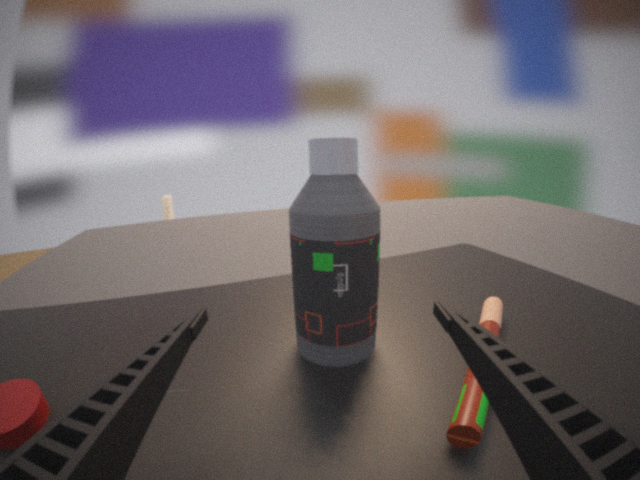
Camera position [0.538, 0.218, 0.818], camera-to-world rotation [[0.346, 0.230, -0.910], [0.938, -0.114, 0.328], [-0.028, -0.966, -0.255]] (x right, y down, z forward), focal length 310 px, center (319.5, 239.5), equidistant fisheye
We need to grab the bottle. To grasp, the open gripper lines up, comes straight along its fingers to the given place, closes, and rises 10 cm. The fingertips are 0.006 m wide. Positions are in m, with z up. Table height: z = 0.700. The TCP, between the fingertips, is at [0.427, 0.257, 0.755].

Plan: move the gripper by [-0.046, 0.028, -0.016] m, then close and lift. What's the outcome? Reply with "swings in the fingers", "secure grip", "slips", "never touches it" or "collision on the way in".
secure grip

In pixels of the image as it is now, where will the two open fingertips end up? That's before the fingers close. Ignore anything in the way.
[255, 296] and [418, 290]

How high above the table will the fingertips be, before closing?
0.039 m

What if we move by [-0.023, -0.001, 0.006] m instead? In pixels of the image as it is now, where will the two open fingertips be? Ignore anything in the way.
[203, 283] and [403, 278]

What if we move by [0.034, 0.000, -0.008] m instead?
[214, 373] and [484, 358]

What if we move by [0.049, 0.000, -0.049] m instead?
[239, 467] and [482, 447]

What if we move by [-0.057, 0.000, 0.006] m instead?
[205, 262] and [372, 258]
